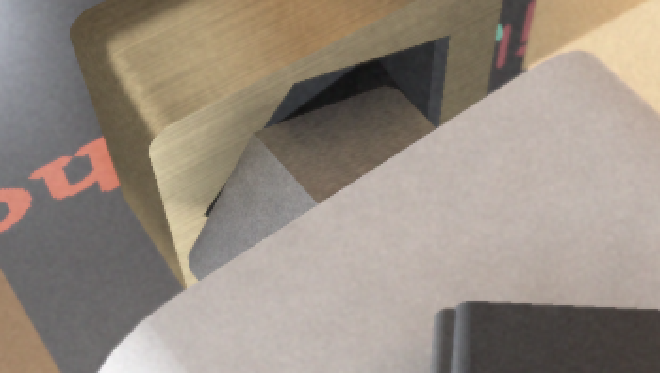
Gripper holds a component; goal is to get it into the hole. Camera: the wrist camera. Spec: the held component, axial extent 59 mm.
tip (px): [301, 184]
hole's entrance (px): [341, 140]
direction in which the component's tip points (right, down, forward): [-0.67, -0.64, 0.37]
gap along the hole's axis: 2.3 mm
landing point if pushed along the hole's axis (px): [289, 167]
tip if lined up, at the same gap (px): [353, 156]

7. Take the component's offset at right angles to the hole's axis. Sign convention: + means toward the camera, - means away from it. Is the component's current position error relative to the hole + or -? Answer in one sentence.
The error is +.

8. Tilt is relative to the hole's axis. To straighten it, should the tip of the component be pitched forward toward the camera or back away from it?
The tip should be pitched forward toward the camera.

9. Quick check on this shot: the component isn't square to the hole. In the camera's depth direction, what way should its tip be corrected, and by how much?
Toward the camera, 5°

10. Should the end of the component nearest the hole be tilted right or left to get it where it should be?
right

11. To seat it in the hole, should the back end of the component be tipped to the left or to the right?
left
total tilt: 7 degrees
